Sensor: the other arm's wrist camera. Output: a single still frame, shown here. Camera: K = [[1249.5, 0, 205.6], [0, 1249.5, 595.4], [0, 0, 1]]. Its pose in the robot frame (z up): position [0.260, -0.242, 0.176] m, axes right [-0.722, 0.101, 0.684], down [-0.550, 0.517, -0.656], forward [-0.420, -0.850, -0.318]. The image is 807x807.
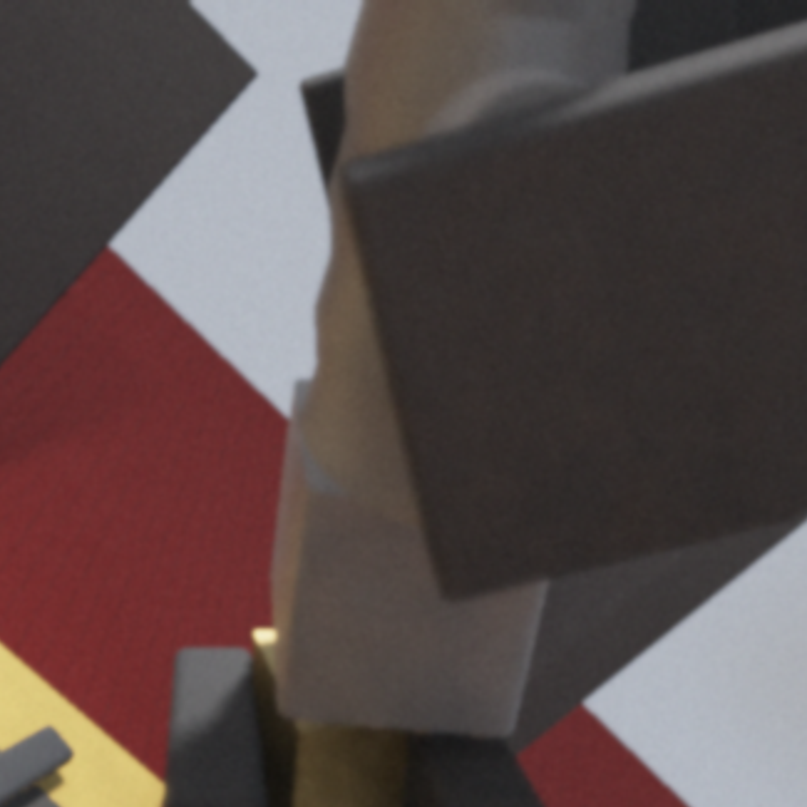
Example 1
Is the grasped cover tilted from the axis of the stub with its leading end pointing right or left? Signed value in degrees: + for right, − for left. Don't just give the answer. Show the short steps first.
Leading end at (379, 646)
50 mm back along its center line: (485, 25)
If it were straight, that would be at (440, 22)
The difference has a component of 43.7 px right
At about 14.42 px/mm, that's 43.7 / 14.42 = 3.0 mm
Its back end leans asin(3.0 / 50) = 3° that way, so its leading end points left
So: -3
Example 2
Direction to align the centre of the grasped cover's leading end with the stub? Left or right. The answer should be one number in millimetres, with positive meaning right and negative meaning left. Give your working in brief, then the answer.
Leading end at (379, 646), stub at (330, 674)
Gap along the axis ≈ 4.3 mm
Pushed straight on, it lands at (375, 688)
Its miss has a component of 46.4 px right
Scale that way ≈ 11.14 px/mm
Offset = 46.4 / 11.14 = 4.2 mm
So: -4.2
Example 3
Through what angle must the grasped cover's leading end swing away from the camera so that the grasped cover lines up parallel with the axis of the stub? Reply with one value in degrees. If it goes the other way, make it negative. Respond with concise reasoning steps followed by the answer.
If it were straight, the grasped cover would be seen about 63° from end-on
It's seen about 62° from end-on
Its back end leans 63 - 62 = 1° toward the camera, so its leading end points away from the camera
So: -1
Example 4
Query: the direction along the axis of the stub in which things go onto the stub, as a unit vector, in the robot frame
[-0.66, 0.10, -0.75]
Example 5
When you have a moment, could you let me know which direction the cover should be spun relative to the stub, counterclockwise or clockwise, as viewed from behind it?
Counterclockwise
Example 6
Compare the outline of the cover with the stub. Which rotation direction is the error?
Clockwise
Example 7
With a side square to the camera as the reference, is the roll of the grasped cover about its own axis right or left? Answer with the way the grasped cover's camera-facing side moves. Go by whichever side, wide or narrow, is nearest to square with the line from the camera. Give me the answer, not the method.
Right
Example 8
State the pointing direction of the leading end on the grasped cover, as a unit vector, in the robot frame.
[-0.62, 0.06, -0.78]
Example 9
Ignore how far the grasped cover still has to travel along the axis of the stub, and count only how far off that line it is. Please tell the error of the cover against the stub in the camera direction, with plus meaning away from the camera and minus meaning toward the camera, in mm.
-1.9 mm
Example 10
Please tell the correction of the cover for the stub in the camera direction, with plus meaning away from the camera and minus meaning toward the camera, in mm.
+1.9 mm
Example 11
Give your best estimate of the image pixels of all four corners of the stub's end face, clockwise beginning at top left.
(253, 631), (356, 625), (416, 722), (299, 731)
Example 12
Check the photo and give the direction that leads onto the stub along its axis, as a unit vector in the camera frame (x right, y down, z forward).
[-0.03, 0.90, 0.43]
